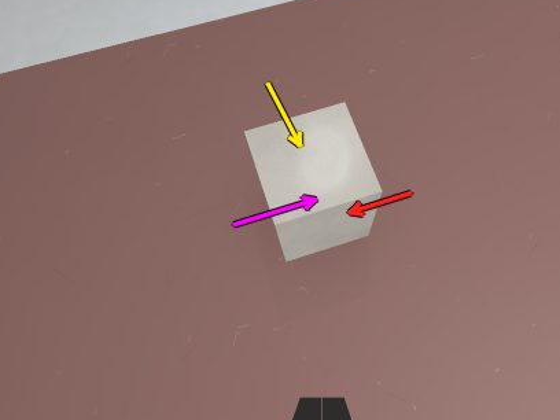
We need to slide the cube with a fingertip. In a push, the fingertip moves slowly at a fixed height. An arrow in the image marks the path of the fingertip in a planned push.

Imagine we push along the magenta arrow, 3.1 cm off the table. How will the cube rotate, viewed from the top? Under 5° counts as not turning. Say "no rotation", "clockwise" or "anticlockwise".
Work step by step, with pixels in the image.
The push goes from (234, 224) to (315, 199).
In the image, it goes mostly right.
The center of mass is at (312, 189).
The push's line passes below the center of mass.
Pushing right, below the center of mass, turns it counterclockwise.
Answer: anticlockwise
